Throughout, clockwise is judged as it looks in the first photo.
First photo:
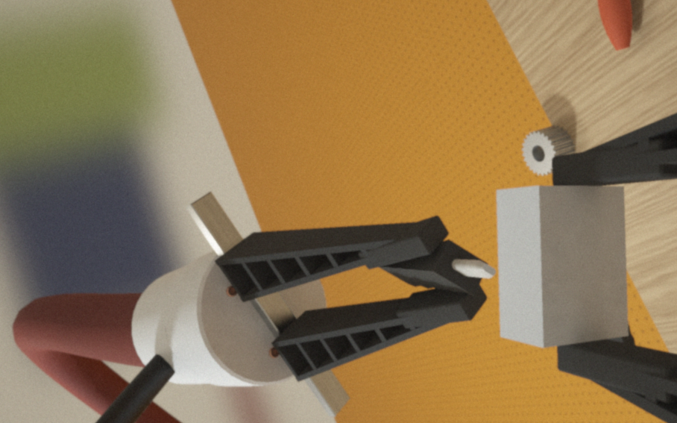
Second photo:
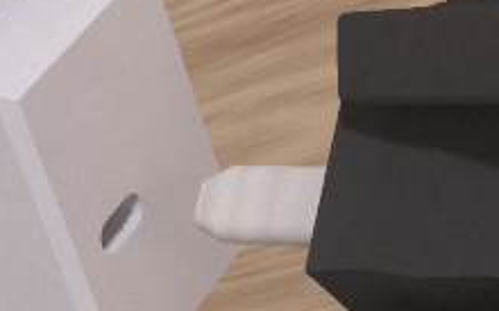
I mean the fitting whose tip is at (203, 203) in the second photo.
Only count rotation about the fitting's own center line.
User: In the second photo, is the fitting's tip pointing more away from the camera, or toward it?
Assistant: Away
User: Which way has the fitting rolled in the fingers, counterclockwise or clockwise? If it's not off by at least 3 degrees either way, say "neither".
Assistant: Counterclockwise
